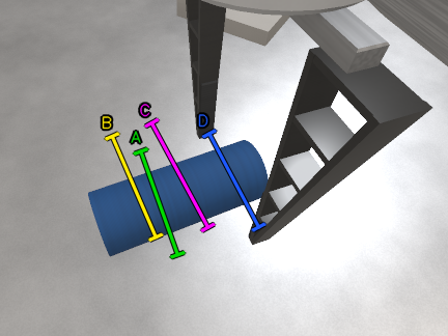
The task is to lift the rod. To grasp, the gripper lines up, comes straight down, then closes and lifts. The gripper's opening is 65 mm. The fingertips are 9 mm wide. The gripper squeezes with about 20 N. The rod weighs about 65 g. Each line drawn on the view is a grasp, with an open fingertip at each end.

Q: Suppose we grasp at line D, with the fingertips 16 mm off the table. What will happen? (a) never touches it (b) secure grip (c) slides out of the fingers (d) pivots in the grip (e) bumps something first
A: b
